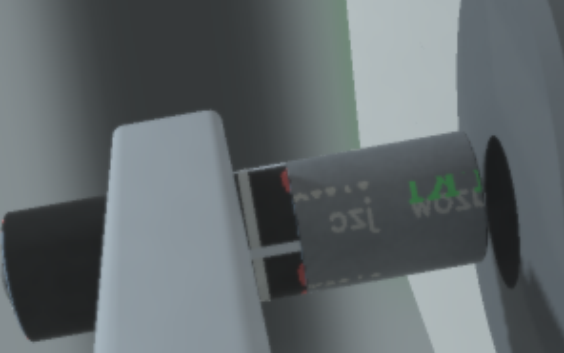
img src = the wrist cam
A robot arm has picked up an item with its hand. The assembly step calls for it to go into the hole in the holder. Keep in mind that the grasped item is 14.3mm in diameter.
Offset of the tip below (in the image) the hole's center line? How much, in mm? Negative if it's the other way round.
-2.2

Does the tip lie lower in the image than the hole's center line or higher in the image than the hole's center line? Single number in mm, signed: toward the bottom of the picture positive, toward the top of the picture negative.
-2.2

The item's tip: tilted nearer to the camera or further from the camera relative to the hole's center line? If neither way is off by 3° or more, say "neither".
neither

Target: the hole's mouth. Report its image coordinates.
(501, 212)

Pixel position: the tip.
(473, 196)

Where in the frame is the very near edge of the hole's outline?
(517, 211)

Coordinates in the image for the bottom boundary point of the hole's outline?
(510, 289)

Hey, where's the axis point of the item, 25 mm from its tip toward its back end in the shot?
(244, 237)

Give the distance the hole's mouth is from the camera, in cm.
12.8 cm

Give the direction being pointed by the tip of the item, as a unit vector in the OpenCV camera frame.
[0.98, -0.17, -0.02]

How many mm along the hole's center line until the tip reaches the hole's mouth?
2.2 mm

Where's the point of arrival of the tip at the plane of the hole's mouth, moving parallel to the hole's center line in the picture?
(493, 193)
